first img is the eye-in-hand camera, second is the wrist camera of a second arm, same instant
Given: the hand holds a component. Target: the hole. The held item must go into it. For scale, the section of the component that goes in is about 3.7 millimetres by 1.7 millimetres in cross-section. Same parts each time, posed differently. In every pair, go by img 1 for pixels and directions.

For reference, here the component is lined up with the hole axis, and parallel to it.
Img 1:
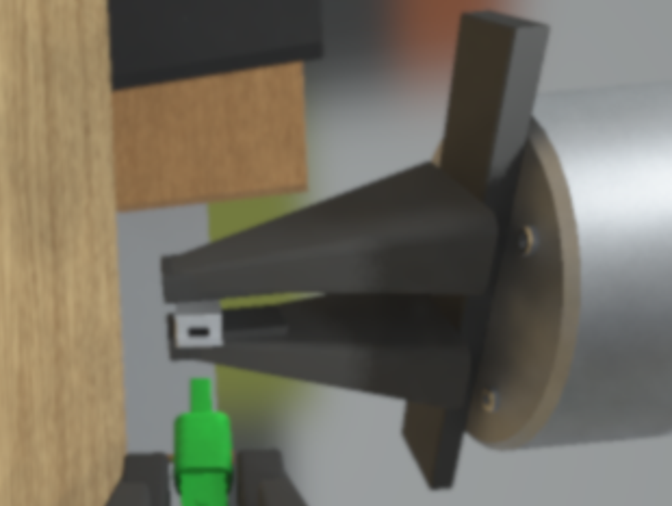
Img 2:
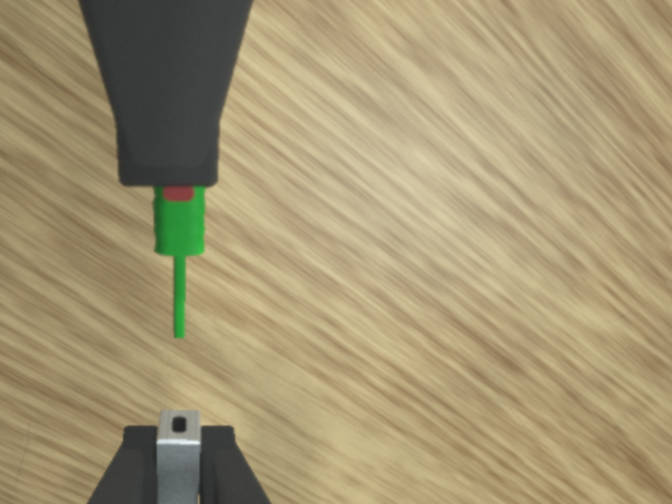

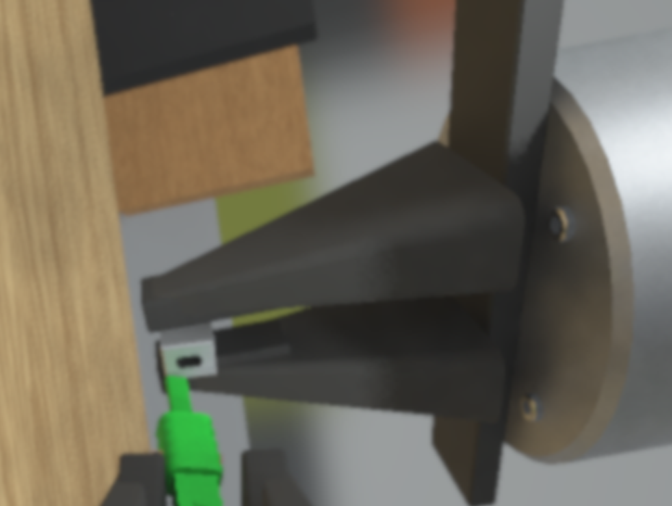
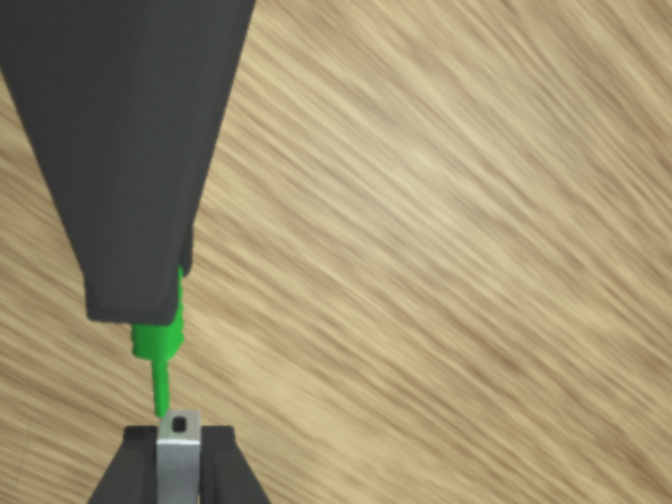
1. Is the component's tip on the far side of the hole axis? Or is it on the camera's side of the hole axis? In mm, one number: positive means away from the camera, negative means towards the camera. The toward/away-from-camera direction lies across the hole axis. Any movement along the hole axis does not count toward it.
+3.2
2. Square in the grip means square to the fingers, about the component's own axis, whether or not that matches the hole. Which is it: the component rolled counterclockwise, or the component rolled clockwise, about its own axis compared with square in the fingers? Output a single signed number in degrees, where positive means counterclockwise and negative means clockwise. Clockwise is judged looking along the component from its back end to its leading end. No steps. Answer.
-13
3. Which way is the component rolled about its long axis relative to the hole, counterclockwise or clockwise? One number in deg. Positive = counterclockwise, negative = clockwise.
-18
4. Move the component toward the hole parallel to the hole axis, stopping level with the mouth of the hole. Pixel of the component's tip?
(175, 377)
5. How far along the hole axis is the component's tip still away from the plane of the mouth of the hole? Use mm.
0.7 mm
